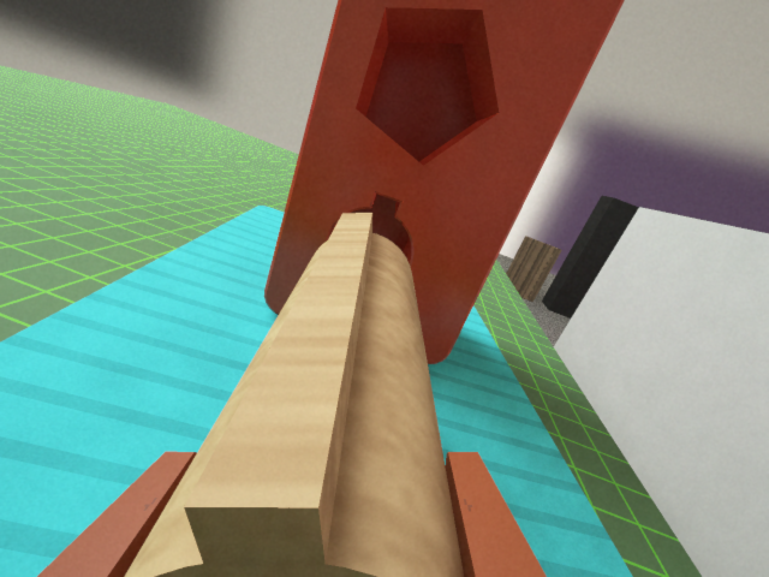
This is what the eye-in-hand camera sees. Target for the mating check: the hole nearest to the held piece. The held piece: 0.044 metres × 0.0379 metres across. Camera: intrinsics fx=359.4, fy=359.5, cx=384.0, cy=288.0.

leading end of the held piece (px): x=360, y=282
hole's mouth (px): x=369, y=251
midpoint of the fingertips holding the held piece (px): x=325, y=476
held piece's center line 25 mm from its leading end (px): x=354, y=315
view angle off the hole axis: 16°
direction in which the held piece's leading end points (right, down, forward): [0.01, -0.40, 0.92]
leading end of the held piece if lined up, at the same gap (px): x=360, y=280
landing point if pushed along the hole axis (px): x=368, y=253
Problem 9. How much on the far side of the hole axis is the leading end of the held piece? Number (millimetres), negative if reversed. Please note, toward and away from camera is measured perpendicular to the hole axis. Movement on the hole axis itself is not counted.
1
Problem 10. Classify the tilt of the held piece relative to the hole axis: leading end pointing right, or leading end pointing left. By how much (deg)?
2° left
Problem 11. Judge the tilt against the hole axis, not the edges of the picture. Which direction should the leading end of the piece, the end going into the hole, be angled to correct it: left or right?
right
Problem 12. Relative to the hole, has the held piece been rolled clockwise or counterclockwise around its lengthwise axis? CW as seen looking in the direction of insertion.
counterclockwise
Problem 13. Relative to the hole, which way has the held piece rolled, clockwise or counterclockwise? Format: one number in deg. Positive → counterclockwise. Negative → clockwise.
20
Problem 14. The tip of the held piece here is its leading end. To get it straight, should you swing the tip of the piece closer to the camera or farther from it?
farther
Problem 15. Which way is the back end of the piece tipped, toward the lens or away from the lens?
Away from the lens
